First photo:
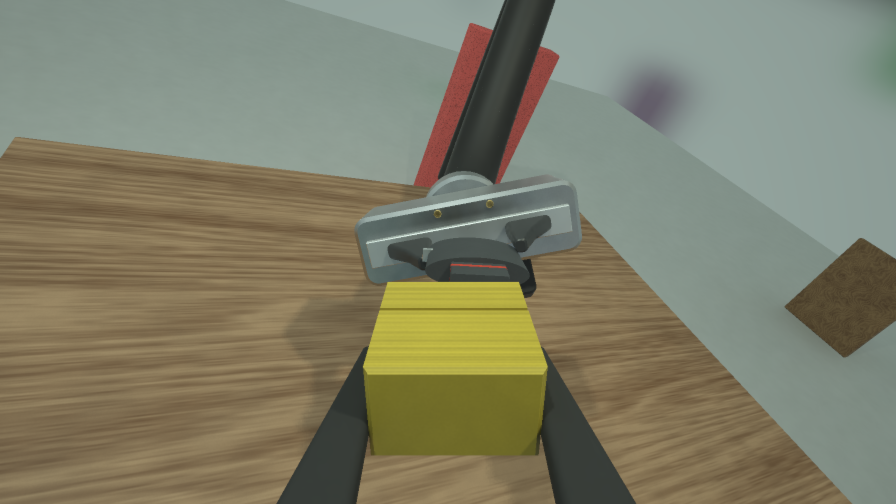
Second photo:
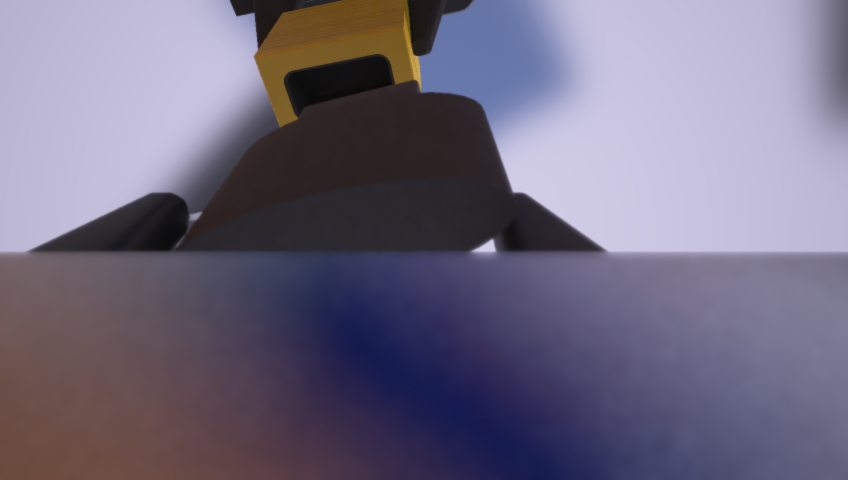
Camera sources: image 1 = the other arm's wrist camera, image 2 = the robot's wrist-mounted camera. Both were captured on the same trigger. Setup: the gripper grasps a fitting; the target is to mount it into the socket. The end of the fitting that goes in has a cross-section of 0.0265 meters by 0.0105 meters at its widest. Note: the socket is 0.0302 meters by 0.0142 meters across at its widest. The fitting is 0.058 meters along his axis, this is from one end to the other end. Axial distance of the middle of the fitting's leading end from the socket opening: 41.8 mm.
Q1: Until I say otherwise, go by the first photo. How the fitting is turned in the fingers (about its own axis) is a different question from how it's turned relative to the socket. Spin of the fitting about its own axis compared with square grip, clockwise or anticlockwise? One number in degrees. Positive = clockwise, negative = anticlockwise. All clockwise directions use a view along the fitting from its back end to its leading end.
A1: -14
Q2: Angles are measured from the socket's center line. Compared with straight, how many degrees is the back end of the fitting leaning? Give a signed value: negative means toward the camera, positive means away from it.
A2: +6°
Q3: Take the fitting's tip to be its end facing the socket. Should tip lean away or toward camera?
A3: away
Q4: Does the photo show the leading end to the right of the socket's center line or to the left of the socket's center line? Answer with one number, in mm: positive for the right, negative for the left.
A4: 11
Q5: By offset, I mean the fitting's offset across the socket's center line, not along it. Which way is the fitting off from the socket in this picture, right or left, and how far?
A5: Right, 11 mm
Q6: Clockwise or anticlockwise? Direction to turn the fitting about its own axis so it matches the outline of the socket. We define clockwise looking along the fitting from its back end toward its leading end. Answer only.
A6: clockwise
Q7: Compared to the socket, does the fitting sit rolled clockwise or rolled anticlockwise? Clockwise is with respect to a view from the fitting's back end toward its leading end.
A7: anticlockwise
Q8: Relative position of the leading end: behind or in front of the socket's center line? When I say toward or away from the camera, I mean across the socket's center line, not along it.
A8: behind
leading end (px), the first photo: (479, 285)
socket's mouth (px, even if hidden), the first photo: (453, 317)
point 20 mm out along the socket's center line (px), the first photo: (452, 291)
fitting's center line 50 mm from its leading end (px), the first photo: (474, 254)
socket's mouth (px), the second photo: (341, 88)
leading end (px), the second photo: (366, 114)
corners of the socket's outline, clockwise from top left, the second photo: (284, 75), (385, 55), (395, 101), (300, 120)
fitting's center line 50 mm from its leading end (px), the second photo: (340, 219)
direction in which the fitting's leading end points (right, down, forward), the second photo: [-0.01, -0.51, 0.86]
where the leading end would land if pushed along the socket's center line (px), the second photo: (374, 53)
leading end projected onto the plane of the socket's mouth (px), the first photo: (487, 338)
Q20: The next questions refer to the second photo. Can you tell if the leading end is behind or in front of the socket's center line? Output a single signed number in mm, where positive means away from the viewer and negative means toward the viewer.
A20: -13
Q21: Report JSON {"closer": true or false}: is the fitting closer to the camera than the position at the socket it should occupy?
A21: {"closer": true}
